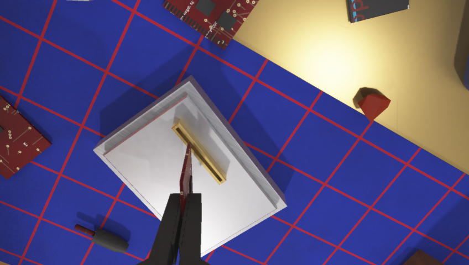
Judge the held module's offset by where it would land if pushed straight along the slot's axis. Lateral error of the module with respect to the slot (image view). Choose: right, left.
Left
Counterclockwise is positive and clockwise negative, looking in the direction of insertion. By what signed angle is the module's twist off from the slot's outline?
-36°
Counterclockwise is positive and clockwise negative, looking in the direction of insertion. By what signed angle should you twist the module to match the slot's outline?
+36°
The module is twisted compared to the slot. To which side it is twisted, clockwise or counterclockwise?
Clockwise
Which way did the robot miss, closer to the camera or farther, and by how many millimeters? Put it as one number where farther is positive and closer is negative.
+9.7 mm
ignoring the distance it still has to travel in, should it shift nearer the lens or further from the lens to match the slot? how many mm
nearer the lens, 9.7 mm
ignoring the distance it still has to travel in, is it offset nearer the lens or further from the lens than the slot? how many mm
further from the lens, 9.7 mm
